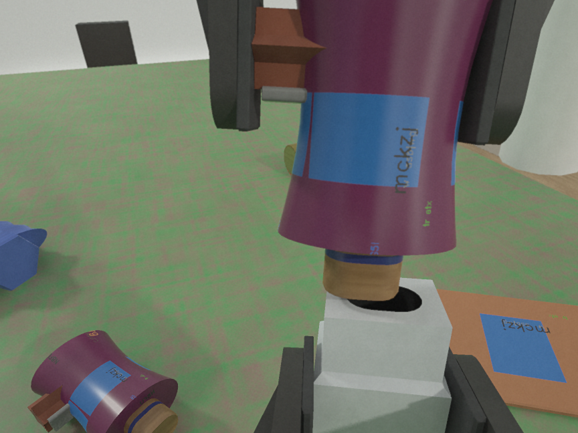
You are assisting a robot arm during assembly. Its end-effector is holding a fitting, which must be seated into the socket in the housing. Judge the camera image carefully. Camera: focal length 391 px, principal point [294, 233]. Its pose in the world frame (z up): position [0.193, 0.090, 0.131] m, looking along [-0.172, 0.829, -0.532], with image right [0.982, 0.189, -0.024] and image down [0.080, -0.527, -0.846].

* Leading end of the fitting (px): [359, 288]
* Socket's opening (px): [383, 296]
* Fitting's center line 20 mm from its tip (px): [371, 180]
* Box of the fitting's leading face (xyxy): [324, 278, 395, 300]
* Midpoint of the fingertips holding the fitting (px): [356, 136]
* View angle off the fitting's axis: 66°
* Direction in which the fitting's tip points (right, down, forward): [-0.05, 0.96, 0.28]
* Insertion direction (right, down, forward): [-0.01, 0.93, 0.36]
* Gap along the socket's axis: 1.7 mm
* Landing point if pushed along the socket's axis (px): [358, 297]

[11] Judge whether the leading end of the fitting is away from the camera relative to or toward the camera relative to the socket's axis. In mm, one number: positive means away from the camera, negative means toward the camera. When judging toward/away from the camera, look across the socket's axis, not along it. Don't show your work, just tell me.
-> -1.1

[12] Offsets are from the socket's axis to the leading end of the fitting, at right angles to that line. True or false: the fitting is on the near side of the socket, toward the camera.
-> True

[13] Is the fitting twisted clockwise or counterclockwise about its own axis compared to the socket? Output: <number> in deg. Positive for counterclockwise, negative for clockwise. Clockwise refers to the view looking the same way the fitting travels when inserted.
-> +5

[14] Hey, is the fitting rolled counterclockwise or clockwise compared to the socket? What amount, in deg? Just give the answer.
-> 5° counterclockwise

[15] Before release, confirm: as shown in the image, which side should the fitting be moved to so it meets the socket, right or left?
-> Right

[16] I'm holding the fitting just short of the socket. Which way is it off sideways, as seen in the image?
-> Left.

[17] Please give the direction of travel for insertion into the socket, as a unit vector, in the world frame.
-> [0.00, -0.19, -0.98]

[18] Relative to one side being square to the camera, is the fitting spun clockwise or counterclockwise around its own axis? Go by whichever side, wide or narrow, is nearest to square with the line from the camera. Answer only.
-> Counterclockwise

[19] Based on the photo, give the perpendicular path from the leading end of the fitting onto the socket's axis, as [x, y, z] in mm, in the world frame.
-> [4.4, 1.0, -0.2]

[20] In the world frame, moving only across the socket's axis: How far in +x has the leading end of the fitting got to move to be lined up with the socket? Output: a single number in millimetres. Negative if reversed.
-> +4.4

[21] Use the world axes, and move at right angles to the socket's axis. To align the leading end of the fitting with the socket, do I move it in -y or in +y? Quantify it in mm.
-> 1.0 mm +y

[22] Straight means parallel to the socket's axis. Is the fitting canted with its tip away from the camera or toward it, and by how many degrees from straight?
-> Tip toward the camera, 5°

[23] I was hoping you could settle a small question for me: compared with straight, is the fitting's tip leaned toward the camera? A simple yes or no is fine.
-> Yes
